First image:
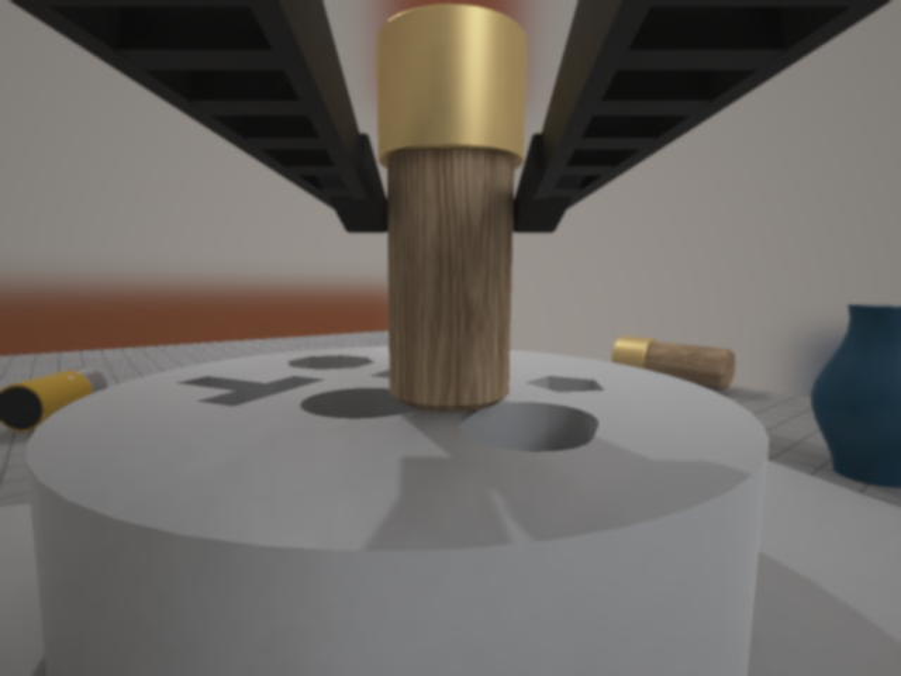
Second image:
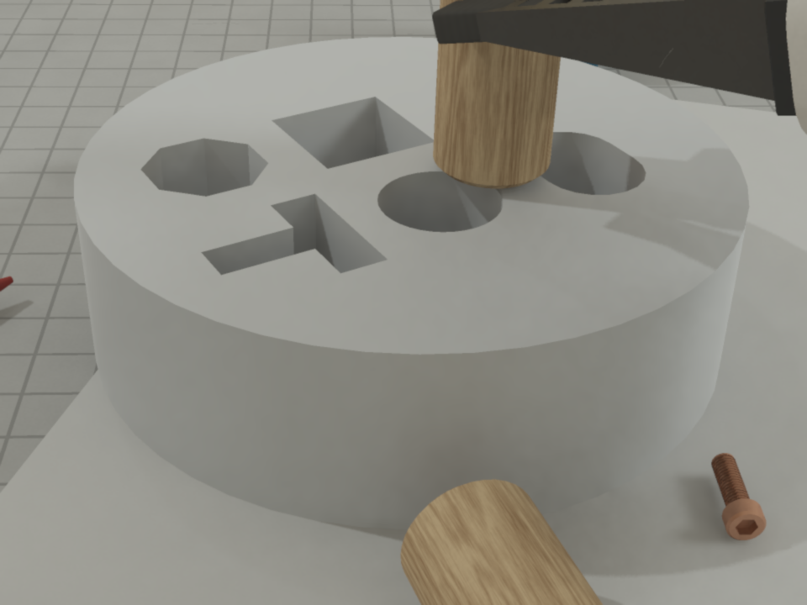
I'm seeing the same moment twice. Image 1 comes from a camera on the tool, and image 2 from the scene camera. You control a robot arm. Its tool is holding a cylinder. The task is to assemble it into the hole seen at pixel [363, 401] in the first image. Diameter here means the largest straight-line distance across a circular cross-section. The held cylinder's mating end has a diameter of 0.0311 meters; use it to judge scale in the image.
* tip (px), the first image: (449, 396)
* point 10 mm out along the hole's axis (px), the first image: (363, 363)
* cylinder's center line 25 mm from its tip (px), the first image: (449, 301)
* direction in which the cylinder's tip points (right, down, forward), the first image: [-0.01, 0.99, 0.13]
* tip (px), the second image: (490, 163)
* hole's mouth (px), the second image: (440, 200)
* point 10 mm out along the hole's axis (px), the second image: (441, 165)
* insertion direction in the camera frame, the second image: [-0.02, 0.84, 0.55]
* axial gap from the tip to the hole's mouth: 2 mm
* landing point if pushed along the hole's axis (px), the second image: (490, 169)
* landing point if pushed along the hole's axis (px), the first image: (449, 403)
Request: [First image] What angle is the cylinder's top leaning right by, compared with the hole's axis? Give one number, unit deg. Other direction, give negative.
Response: 0
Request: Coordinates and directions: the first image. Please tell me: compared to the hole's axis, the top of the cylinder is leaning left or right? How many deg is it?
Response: 0°
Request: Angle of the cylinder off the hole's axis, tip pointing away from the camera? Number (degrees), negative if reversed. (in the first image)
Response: +1
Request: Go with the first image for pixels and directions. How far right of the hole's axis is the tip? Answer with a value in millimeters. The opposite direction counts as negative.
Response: +22
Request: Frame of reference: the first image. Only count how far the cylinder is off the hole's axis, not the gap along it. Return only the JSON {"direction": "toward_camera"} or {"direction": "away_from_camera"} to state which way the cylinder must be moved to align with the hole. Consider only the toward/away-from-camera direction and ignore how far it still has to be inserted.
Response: {"direction": "away_from_camera"}
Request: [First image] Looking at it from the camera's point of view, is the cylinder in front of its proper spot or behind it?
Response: front
